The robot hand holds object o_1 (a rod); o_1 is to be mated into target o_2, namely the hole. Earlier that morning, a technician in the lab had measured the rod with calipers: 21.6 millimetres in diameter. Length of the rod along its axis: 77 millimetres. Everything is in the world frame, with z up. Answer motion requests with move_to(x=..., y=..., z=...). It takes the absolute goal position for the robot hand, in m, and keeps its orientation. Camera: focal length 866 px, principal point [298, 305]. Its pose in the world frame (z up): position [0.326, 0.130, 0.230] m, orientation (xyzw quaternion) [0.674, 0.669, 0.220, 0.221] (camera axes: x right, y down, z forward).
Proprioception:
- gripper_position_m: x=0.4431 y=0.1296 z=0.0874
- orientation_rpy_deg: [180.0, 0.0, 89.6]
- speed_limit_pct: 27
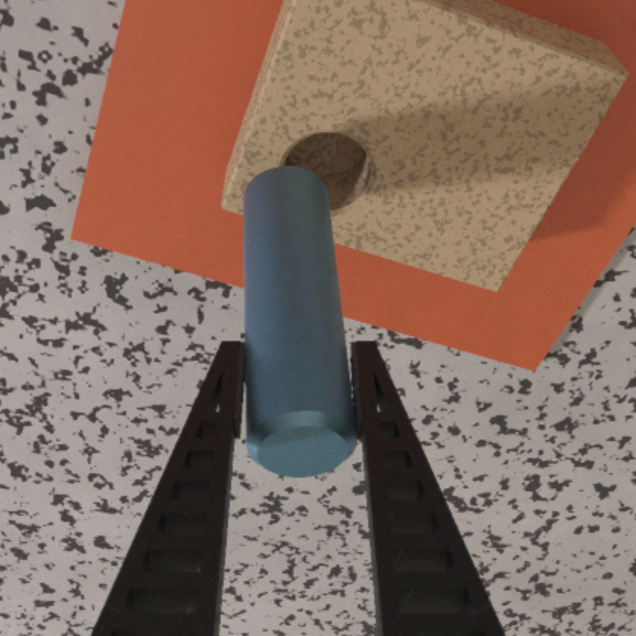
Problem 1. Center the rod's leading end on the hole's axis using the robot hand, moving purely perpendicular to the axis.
move_to(x=0.4426, y=0.1404, z=0.0874)

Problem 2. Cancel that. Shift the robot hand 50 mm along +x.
move_to(x=0.4931, y=0.1296, z=0.0874)

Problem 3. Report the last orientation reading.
[180.0, 0.0, 89.6]
